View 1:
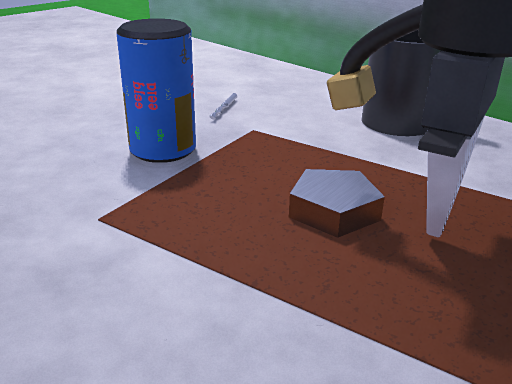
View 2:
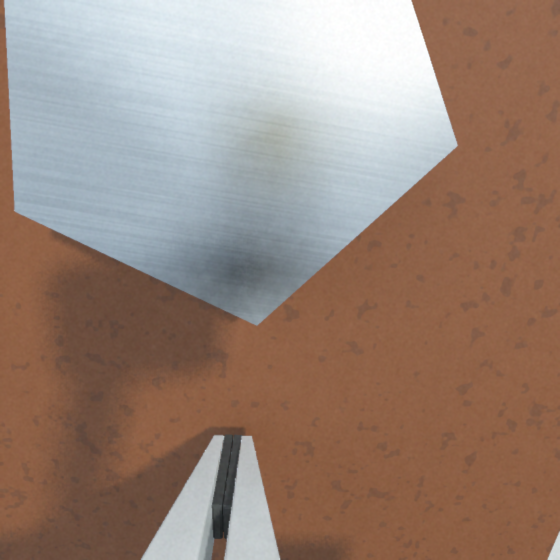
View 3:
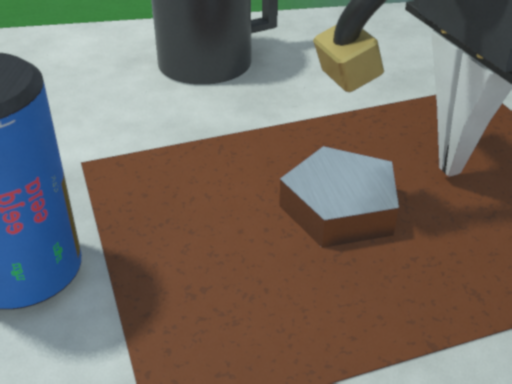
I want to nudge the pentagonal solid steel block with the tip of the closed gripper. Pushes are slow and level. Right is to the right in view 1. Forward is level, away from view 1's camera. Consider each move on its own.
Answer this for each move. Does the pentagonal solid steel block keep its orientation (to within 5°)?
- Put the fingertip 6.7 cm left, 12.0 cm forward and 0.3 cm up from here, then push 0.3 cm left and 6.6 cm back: Yes.
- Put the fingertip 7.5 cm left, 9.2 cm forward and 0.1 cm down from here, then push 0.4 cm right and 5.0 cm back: Yes.
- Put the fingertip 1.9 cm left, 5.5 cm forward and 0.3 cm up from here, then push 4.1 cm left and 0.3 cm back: No.
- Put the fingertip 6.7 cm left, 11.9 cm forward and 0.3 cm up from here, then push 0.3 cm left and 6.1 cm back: Yes.
